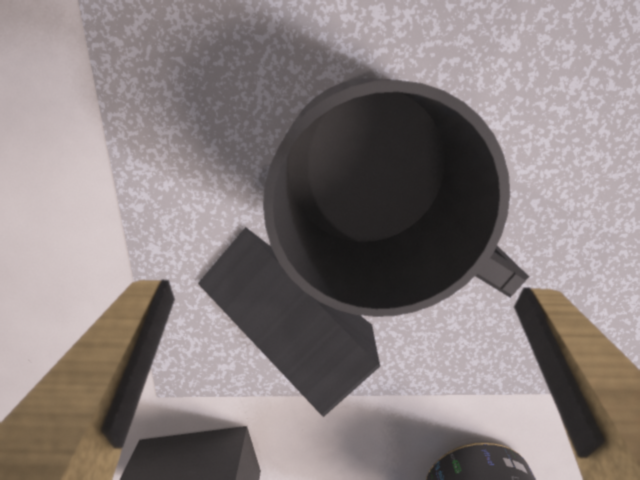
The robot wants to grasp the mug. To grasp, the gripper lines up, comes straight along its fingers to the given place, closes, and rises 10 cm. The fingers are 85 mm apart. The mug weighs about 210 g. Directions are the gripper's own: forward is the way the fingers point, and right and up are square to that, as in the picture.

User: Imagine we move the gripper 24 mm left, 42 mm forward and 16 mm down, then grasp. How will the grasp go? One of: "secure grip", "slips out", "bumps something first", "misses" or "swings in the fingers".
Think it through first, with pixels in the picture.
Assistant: Open fingertips: (147, 227) and (393, 232)
Their height above the table: 81 mm
Way in: clear.
Between the pads: nothing. They close 5 mm short of it.
Answer: misses
